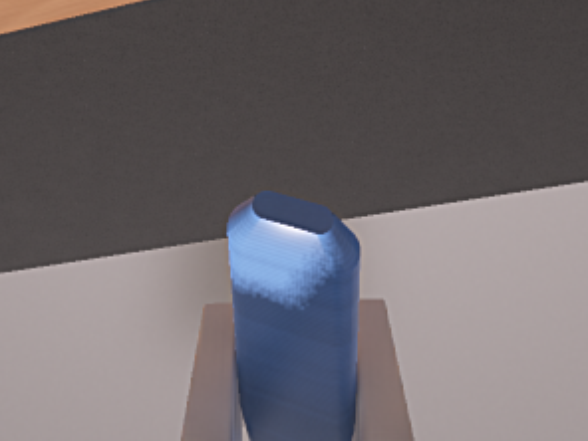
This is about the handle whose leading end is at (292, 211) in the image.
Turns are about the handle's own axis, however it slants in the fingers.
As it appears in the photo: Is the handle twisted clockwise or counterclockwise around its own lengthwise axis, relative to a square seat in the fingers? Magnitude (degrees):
17 degrees clockwise
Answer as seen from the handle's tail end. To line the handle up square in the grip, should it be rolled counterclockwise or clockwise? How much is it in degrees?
17 degrees clockwise
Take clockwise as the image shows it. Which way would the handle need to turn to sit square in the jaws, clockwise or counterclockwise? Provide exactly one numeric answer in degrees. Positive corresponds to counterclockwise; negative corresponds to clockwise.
17
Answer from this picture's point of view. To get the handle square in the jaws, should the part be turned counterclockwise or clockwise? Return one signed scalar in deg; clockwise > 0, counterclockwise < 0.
-17
